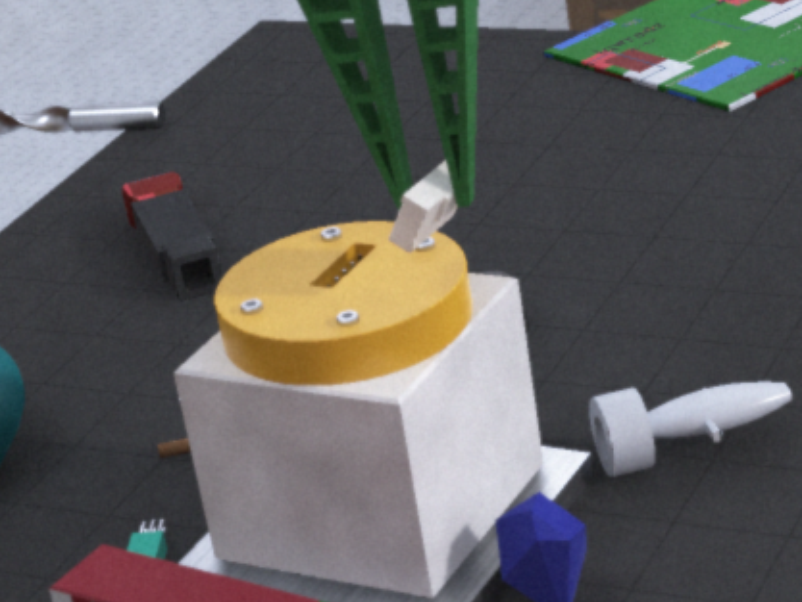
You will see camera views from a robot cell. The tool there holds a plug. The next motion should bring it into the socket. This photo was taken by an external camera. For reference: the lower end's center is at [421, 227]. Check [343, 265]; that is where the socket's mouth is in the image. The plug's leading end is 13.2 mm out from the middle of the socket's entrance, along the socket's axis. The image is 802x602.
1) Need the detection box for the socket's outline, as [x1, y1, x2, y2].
[308, 242, 377, 288]
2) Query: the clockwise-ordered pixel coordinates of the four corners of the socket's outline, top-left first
[308, 285], [354, 242], [377, 245], [332, 288]
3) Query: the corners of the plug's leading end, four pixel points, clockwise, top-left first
[387, 240], [432, 201], [454, 215], [409, 254]
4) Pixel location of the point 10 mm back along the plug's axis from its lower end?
[433, 197]
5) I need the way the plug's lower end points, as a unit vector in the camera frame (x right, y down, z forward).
[-0.31, 0.72, 0.62]
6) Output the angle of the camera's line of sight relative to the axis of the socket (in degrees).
64
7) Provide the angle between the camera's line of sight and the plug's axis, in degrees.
55
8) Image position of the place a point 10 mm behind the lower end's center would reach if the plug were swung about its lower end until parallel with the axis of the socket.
[415, 191]
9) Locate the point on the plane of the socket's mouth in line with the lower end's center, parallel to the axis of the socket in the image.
[428, 274]
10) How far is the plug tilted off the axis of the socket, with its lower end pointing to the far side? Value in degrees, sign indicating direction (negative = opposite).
15
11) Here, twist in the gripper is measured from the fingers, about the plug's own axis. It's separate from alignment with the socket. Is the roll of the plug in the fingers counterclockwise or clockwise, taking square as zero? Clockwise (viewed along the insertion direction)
Clockwise
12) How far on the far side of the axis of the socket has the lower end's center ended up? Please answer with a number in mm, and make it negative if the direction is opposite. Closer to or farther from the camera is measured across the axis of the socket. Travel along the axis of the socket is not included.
-13.6
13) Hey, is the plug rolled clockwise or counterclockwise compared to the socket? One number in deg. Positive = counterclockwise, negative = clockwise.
-1
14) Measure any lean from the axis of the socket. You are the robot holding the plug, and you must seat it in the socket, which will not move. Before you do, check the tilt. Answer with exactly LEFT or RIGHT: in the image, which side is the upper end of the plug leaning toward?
RIGHT
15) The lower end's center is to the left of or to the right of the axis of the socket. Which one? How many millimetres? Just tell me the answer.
21.0 mm right
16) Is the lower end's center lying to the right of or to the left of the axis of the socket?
Right
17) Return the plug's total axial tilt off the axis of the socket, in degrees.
29
